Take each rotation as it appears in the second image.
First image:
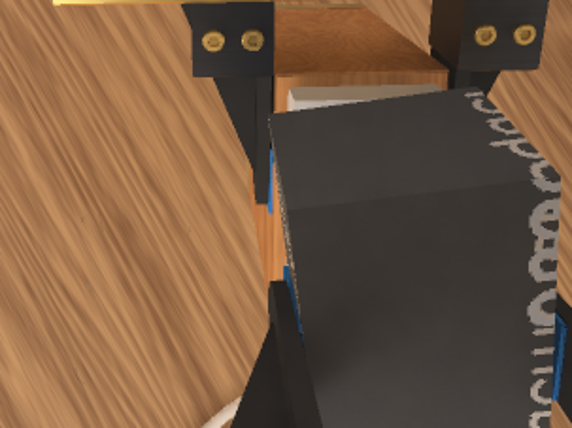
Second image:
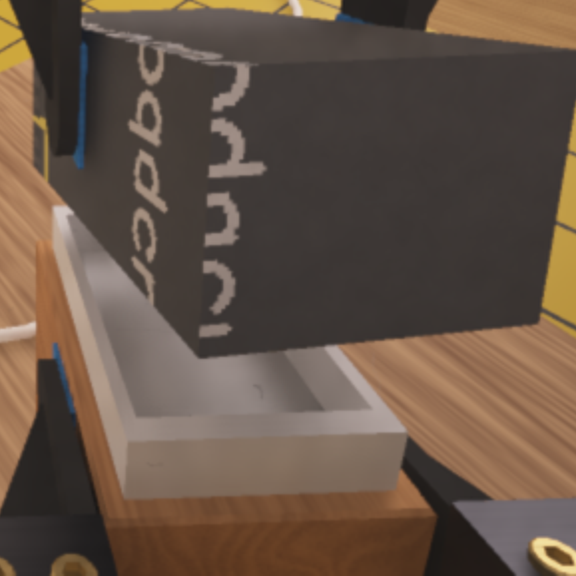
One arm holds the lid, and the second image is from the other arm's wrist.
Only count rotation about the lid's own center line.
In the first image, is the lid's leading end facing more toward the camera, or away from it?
away
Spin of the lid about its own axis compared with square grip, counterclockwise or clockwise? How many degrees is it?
counterclockwise, 8°
